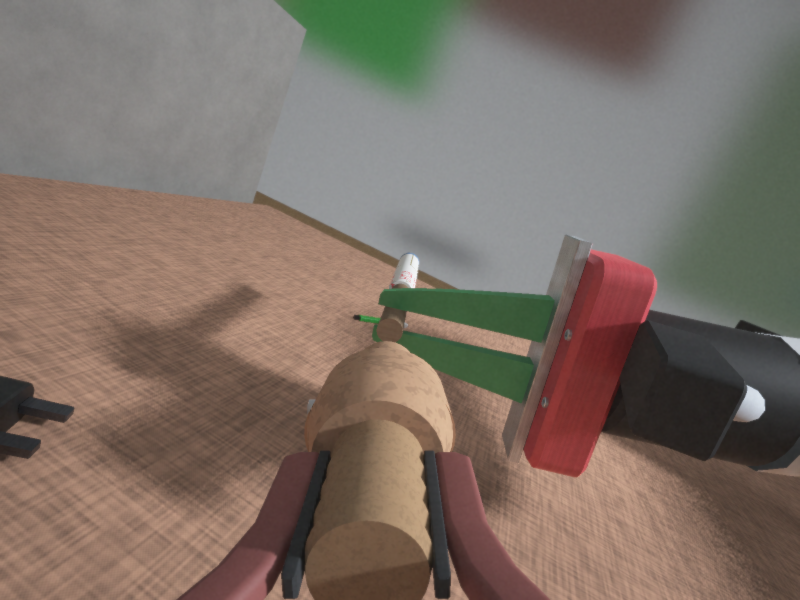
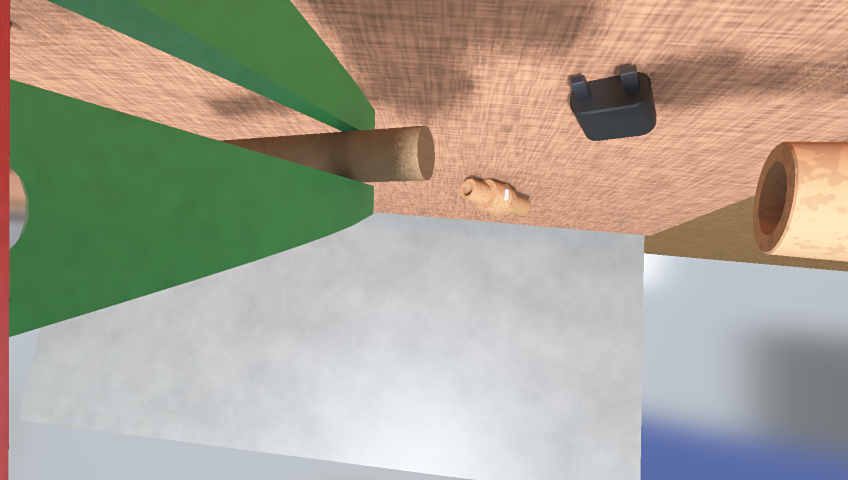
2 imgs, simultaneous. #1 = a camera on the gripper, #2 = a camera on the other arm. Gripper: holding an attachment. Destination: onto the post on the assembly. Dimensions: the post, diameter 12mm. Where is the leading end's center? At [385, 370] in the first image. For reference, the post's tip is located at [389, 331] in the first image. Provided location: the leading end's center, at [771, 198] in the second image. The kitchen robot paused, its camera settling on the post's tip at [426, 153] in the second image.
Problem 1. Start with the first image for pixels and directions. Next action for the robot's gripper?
Tilt the attachment's back end 3.1 deg to the left and 4.8 deg away from the viewer, pivoting on its leading end. Shift the attachment 2.3 mm to the left and 11.2 mm away from the viewer. Then slide it straight on.
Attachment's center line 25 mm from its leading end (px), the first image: [382, 407]
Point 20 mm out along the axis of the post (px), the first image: [384, 347]
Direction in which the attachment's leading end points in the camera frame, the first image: [0.00, -0.21, 0.98]
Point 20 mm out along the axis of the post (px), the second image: [518, 148]
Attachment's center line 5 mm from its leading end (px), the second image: [809, 200]
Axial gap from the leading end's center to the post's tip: 62.5 mm
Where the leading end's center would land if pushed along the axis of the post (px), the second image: [421, 202]
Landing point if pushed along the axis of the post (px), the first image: [400, 309]
